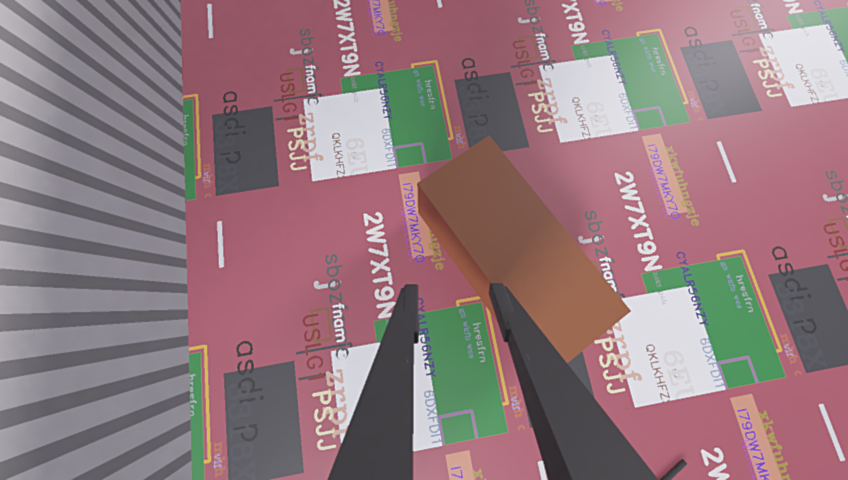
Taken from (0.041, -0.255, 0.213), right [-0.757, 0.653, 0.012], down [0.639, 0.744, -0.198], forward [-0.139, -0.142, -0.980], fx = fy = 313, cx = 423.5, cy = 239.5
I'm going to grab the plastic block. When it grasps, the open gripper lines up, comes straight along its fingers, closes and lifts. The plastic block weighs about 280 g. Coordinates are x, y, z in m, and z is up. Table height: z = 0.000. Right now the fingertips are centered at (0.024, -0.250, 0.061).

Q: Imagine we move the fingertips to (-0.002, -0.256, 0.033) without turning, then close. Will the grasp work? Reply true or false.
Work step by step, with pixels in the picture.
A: Open fingertips: (445, 253) and (503, 253)
Their height above the table: 0.033 m
Way in: a finger hits the plastic block at (520, 290).
Answer: false

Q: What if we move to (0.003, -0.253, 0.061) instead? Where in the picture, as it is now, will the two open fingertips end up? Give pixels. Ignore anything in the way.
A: (446, 257) and (515, 256)

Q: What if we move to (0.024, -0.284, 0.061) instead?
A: (373, 236) and (441, 235)
